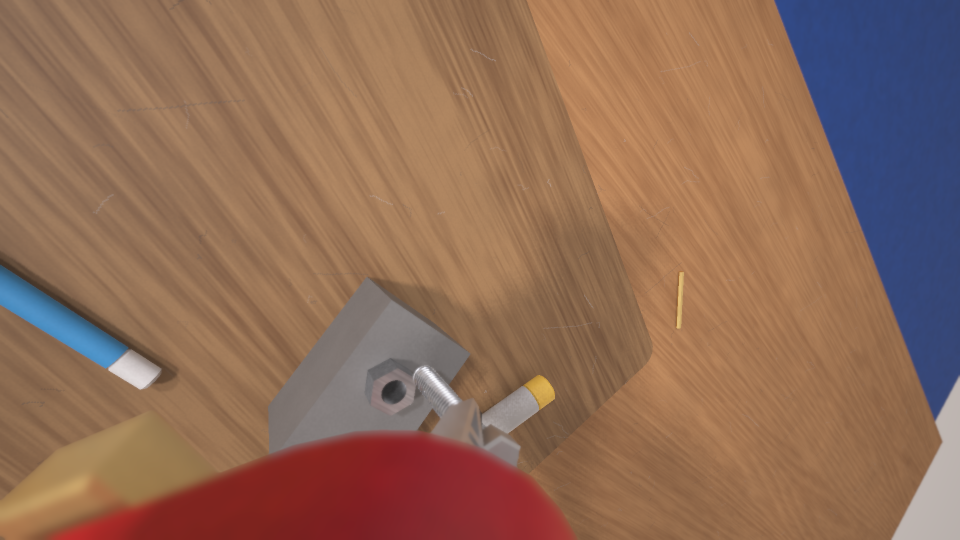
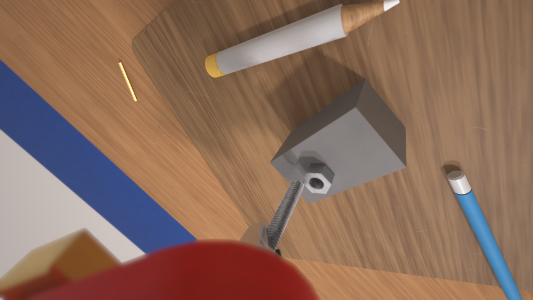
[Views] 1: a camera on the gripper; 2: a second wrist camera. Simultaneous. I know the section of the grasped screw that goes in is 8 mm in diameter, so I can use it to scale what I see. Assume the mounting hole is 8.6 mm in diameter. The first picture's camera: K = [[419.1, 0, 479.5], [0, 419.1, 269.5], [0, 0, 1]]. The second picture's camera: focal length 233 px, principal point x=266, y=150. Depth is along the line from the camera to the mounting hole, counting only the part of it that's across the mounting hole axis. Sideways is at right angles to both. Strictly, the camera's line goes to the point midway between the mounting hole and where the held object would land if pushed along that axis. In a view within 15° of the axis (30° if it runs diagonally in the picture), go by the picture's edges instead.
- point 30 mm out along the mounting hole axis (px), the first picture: x=424, y=441
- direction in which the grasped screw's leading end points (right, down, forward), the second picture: [0.42, -0.55, 0.72]
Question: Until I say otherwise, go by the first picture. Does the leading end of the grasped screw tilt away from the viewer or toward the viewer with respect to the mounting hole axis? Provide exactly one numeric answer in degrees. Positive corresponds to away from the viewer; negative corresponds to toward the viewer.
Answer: 0
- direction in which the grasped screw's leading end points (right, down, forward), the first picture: [-0.45, -0.19, 0.87]
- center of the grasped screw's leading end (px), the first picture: x=423, y=375
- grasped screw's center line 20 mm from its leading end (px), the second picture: x=285, y=210
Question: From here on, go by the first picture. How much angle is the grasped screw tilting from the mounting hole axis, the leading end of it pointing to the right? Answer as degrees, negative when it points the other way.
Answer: 0
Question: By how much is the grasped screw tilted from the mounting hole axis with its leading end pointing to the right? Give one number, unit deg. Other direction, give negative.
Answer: 0
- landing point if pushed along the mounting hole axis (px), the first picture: x=422, y=374
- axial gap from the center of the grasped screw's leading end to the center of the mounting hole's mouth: 1.1 mm
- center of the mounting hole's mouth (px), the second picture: x=316, y=183
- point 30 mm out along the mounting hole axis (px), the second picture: x=299, y=225
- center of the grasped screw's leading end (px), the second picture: x=297, y=184
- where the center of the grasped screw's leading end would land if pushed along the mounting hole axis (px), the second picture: x=298, y=183
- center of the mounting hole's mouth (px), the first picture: x=394, y=392
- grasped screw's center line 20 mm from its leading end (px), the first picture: x=446, y=403
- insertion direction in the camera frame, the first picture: [-0.45, -0.19, 0.87]
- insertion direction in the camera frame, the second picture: [0.42, -0.55, 0.72]
